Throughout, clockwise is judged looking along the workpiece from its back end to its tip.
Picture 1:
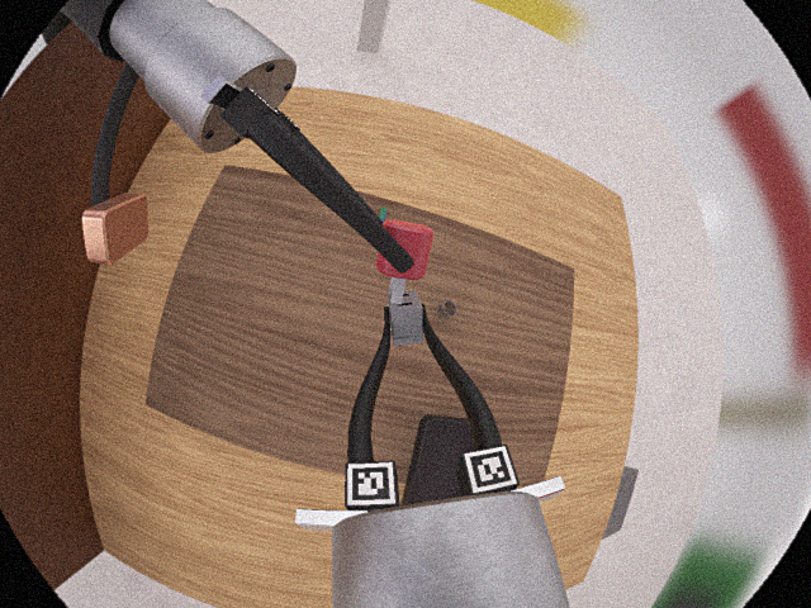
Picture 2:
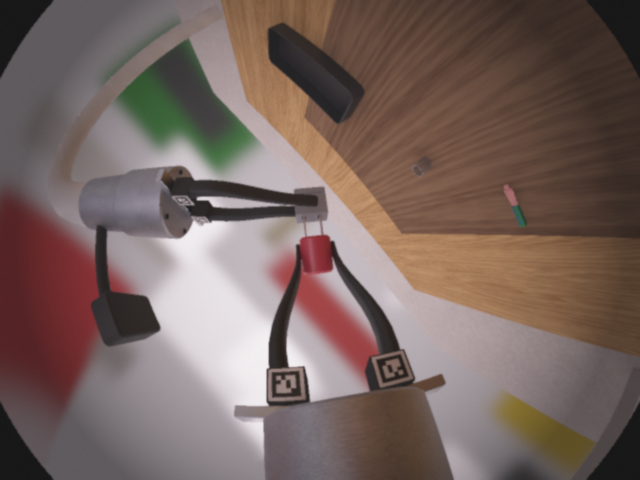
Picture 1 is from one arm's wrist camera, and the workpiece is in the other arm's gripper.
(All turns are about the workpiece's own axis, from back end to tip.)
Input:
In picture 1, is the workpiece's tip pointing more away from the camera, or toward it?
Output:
Away

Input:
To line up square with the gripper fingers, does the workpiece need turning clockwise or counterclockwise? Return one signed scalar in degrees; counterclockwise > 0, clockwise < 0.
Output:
0
